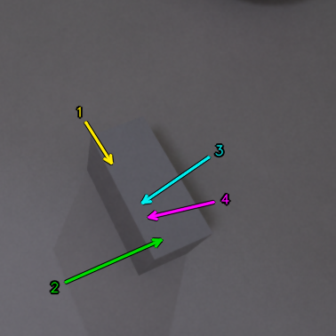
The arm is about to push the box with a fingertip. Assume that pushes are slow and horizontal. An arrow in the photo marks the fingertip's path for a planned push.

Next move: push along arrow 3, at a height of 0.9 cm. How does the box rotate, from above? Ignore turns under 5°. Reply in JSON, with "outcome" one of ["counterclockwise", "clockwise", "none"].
{"outcome": "none"}
